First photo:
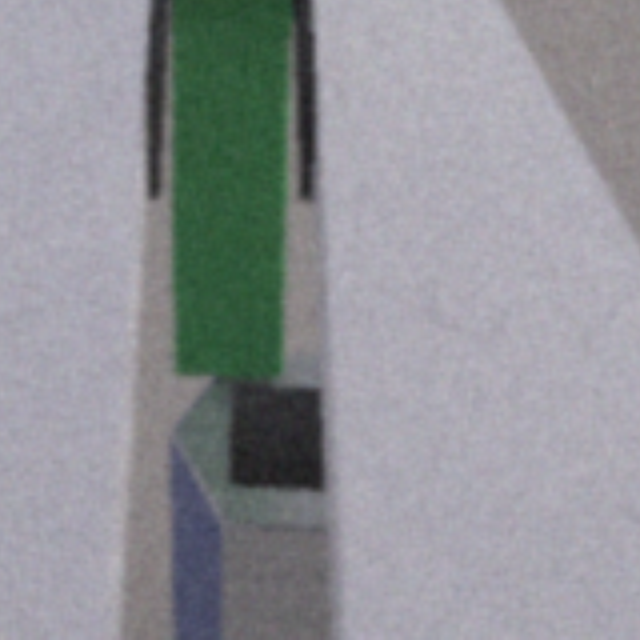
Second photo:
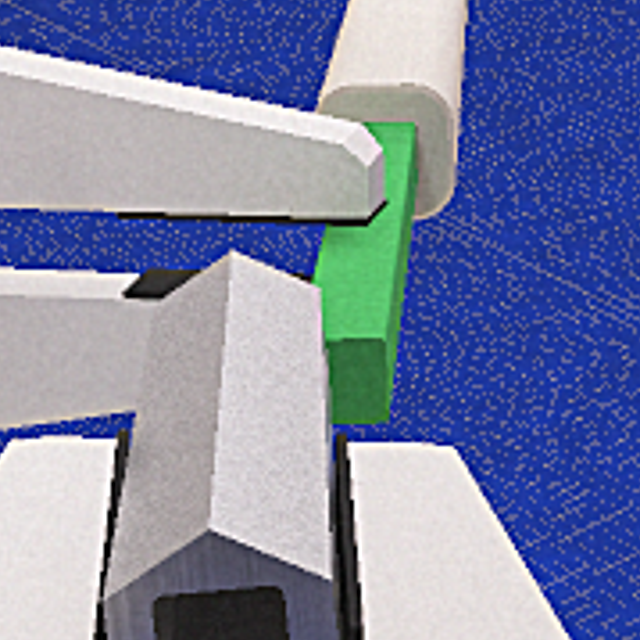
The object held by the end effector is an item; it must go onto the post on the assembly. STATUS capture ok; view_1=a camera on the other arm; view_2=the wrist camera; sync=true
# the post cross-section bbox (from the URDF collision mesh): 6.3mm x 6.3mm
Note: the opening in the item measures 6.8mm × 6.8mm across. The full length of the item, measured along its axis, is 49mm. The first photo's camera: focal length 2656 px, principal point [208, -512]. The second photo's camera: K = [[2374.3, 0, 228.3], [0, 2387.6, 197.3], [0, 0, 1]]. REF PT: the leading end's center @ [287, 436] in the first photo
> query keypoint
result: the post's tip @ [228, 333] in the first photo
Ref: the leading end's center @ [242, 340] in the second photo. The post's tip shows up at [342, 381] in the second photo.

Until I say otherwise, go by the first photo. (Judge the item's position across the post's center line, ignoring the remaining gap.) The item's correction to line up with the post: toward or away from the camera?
Away
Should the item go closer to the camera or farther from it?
Farther
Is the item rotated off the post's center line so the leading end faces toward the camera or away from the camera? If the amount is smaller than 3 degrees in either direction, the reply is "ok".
toward
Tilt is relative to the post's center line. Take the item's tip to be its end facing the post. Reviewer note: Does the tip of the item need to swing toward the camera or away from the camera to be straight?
The tip needs to swing 5° away from the camera.
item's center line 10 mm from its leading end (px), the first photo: [285, 540]
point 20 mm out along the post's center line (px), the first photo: [226, 557]
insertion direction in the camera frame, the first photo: [0.00, -0.86, -0.51]
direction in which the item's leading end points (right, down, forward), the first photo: [0.00, -0.82, -0.58]
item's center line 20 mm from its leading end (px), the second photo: [236, 443]
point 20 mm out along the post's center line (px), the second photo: [322, 491]
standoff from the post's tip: 1 mm
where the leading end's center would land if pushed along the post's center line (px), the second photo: [243, 337]
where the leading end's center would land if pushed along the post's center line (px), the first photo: [288, 429]
